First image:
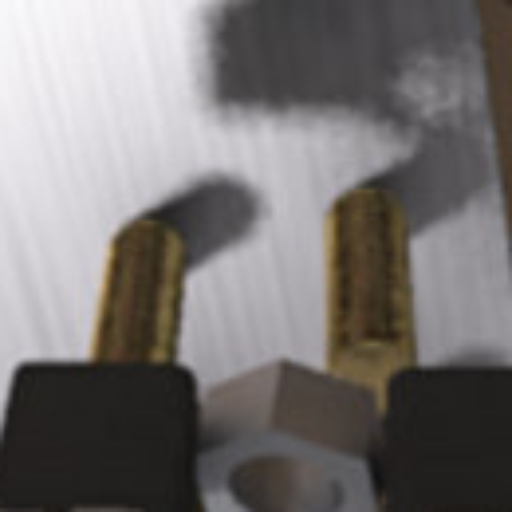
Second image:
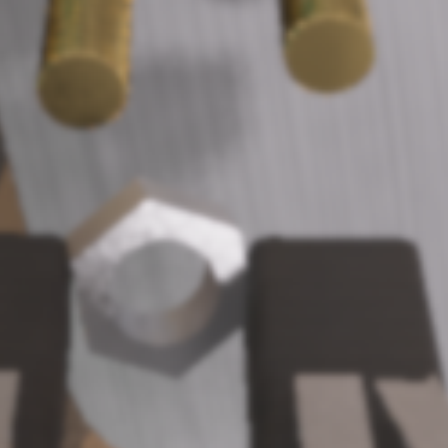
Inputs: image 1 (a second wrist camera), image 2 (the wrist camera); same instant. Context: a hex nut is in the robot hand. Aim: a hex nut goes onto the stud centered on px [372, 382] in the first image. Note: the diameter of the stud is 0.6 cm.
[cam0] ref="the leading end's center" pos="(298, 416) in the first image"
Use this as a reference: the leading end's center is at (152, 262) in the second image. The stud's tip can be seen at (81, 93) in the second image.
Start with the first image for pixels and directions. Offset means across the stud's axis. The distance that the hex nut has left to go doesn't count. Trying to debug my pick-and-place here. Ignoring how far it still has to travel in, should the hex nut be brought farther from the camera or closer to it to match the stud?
Farther
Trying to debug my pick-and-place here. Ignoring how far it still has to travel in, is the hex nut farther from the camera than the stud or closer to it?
Closer
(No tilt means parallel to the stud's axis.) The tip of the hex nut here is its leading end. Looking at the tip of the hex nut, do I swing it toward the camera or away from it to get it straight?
Away
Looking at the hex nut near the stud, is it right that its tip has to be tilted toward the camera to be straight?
No
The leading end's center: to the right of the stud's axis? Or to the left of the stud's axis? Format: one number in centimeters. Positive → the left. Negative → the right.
0.44
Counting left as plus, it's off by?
4.4 mm
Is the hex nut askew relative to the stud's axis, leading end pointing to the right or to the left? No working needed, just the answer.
Right
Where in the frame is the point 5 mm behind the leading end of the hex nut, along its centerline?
(285, 489)
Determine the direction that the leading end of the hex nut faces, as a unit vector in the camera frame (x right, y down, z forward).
[0.12, -0.74, 0.66]
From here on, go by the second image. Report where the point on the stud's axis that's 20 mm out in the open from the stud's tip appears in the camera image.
(65, 281)
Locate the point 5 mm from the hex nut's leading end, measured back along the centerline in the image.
(163, 291)
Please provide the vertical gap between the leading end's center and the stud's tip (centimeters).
1.08 cm
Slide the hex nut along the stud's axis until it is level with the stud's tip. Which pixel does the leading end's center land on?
(154, 164)
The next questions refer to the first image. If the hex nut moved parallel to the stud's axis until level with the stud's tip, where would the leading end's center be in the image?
(299, 310)
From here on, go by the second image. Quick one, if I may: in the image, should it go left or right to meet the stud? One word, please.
left
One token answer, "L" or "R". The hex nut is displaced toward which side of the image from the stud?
R
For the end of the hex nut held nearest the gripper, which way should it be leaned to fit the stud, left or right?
left
